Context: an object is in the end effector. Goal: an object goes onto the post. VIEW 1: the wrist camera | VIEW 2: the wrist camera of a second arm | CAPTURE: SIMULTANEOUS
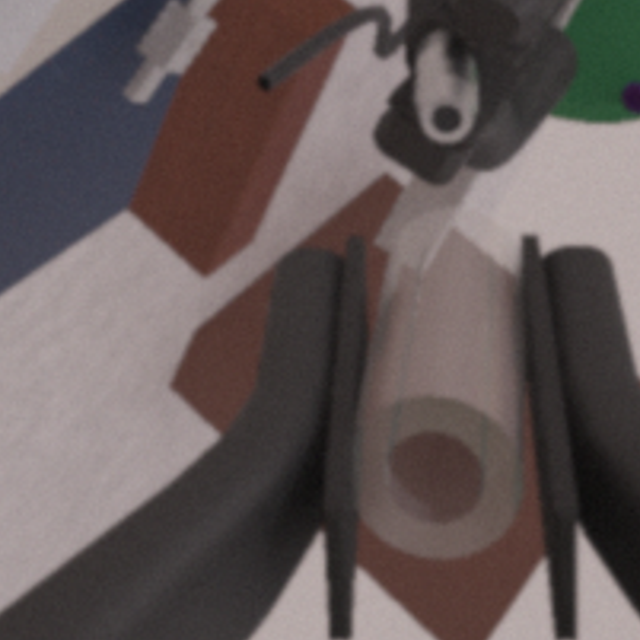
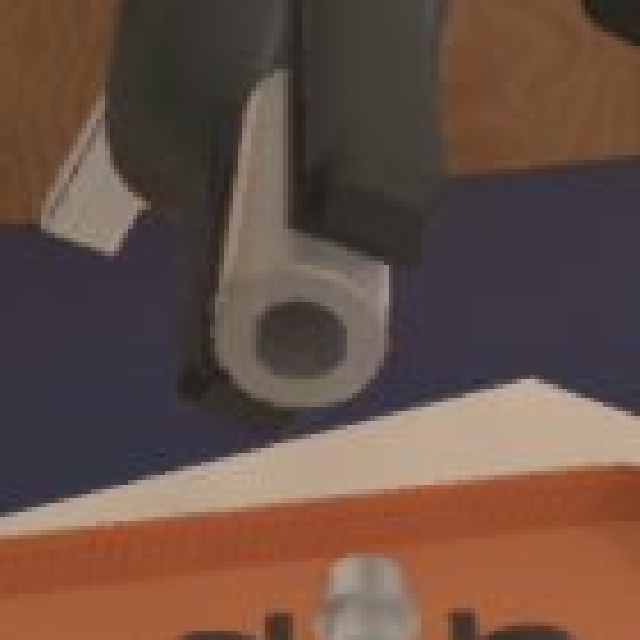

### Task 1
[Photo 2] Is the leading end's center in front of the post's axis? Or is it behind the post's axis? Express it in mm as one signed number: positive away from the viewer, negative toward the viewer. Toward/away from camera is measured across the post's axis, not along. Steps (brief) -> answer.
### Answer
Photo 2: leading end at x=299, y=340, post at x=364, y=582
Photo 1: leading end at x=456, y=271, post at x=446, y=119
Let g be the gap along the axis, d the offset away from photo 2's camera, and s the offset to the right in photo 2
s ≈ -3.8 mm
In photo 2 it looks 16.4 mm out along the axis: 0.76 g - 0.65 d - 0.01 s = 16.4
In photo 1 it looks 0.7 mm across the axis (right is positive): -0.89 d + 0.45 s = 0.7
Solving: g = 19.2 mm, d = -2.7 mm
So: -2.7

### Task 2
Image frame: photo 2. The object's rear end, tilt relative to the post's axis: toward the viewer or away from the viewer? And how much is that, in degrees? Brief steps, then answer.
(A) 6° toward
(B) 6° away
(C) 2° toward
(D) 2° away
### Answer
Leading end at x=299, y=340
10 mm back along its center line: x=306, y=258
If it were straight, that would be at x=297, y=247
The difference has a component of 10.8 px away from the viewer
At about 10.3 px/mm, that's 10.8 / 10.3 = 1.0 mm
Its rear end leans asin(1.0 / 10) = 6° that way, so its leading end points toward the viewer
So: B
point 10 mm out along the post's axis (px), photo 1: x=447, y=170
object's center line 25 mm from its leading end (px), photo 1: x=438, y=440
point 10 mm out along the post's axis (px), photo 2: x=358, y=464
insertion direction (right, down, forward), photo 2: [0.00, 0.53, -0.85]
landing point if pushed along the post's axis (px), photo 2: x=303, y=553
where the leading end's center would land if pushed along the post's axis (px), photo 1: x=454, y=160
